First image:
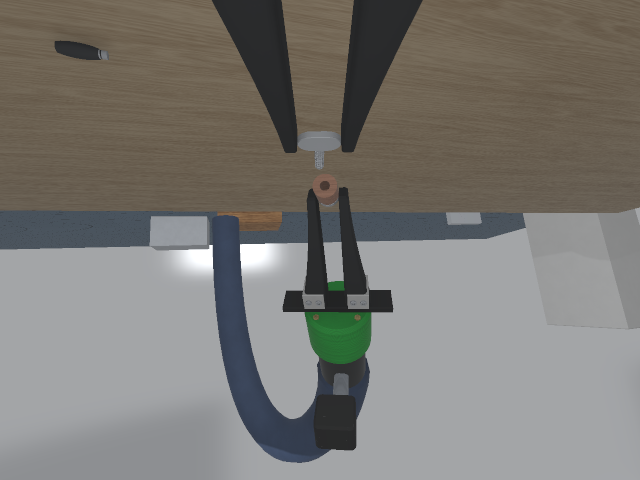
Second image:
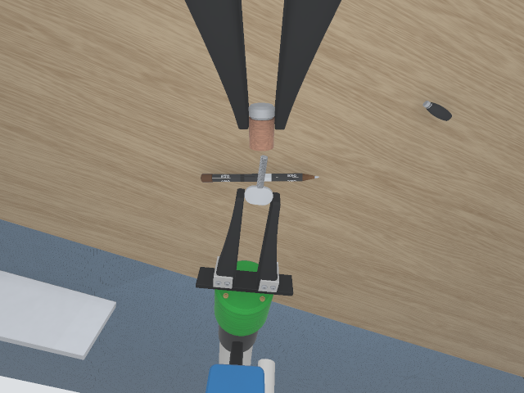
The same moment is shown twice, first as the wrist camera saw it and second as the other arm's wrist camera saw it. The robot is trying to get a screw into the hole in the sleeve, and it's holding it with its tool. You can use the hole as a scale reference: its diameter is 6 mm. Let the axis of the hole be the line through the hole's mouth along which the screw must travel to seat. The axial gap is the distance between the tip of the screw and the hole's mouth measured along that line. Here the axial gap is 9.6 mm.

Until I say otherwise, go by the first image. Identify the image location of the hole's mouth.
(324, 185)

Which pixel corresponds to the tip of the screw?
(319, 165)

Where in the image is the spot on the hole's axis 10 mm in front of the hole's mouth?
(322, 180)

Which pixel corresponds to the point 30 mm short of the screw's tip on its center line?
(319, 141)

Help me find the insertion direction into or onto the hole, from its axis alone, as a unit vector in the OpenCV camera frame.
[0.12, 0.13, 0.98]

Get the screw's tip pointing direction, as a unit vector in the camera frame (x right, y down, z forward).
[0.00, 0.12, 0.99]

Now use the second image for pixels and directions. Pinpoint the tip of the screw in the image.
(264, 156)

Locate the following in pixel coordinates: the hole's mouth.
(261, 146)

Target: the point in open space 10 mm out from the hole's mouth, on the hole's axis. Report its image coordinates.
(261, 162)

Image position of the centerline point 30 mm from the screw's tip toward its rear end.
(258, 196)

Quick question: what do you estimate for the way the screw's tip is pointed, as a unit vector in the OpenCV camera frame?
[0.13, -0.86, -0.50]

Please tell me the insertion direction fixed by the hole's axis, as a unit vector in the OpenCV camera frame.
[0.01, -0.86, -0.51]

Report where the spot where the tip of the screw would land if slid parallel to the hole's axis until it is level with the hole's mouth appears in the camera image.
(264, 142)

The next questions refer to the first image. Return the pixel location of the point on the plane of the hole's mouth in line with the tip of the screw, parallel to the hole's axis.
(321, 171)

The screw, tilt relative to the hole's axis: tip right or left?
Left

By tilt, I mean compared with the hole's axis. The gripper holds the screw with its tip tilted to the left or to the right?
The tip is tilted to the left.

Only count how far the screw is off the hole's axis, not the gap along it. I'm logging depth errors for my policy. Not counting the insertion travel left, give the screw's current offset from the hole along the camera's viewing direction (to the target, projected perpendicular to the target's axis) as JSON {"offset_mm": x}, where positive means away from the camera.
{"offset_mm": 9.0}
